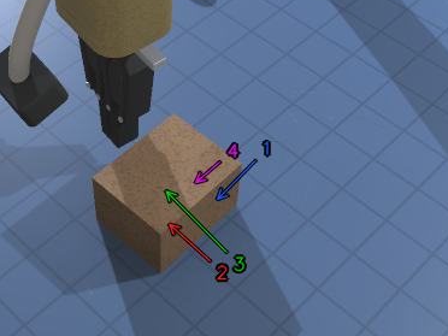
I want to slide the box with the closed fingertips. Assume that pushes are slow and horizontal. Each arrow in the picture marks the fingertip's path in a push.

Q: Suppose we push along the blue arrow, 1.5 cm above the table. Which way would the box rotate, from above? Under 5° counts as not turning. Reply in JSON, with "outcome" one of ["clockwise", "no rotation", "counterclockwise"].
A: {"outcome": "clockwise"}
